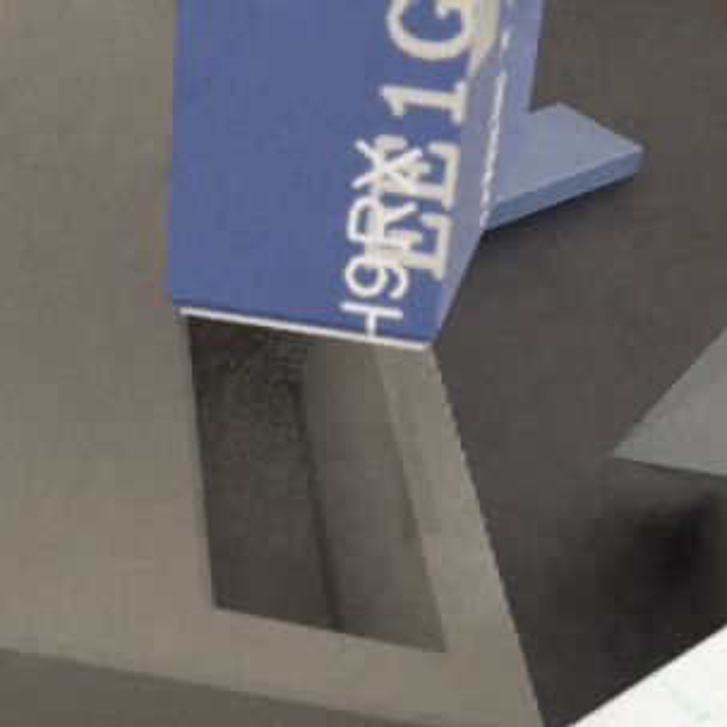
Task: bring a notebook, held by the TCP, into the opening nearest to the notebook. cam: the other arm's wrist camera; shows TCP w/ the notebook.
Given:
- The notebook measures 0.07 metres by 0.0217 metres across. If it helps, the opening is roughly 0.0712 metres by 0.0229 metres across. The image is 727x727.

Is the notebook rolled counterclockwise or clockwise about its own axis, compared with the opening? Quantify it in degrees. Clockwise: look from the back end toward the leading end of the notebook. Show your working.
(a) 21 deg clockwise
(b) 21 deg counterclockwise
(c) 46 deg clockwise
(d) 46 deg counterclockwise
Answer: Across its leading end, its midline runs from [279, 201] to [476, 229]
Matched to the opening, that would run from [277, 212] to [474, 218]
So it's rolled about 21° clockwise
So: a
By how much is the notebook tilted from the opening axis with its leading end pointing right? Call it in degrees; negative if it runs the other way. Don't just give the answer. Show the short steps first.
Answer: Leading end at [377, 215]
20 mm back along its center line: [398, 1]
If it were straight, that would be at [462, 27]
The difference has a component of 69.1 px left
At about 11.06 px/mm, that's 69.1 / 11.06 = 6.2 mm
Its back end leans asin(6.2 / 20) = 18° that way, so its leading end points right
So: 18
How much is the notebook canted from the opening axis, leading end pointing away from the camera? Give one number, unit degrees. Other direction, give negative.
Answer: -7
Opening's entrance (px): [300, 388]
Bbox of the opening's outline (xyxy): [180, 192, 456, 645]
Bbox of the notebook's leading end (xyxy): [178, 125, 513, 351]
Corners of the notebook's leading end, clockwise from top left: [347, 125], [513, 147], [421, 351], [178, 314]
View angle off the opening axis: 59 deg
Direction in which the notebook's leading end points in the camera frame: [-0.08, 0.87, 0.48]
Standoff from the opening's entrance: 21.4 mm
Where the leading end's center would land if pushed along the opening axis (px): [299, 387]
